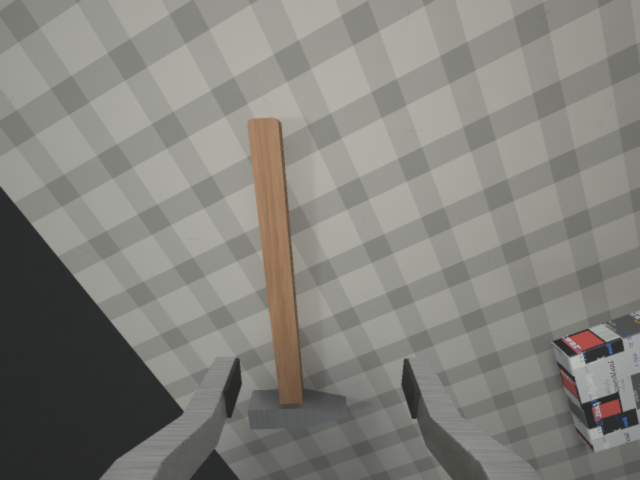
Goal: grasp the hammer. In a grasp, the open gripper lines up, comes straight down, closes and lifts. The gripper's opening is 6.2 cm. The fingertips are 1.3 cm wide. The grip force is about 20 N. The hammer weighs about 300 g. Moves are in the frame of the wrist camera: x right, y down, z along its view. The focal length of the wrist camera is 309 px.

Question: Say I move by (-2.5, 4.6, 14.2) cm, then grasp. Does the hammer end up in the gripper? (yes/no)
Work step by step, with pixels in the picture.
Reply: Open fingertips: (254, 354) and (328, 354)
Their height above the table: 1.0 cm
Way in: clear.
The fingers overlap it by 0.6 cm from their tips.
Width at the pads: 1.9 cm
Once gripped, the pads press on it head-on.
Weight: about 300 g
Center of mass: (288, 390), 3.8 cm horizontally from the middle of where it's gripped
The pads can hold that.
Answer: yes
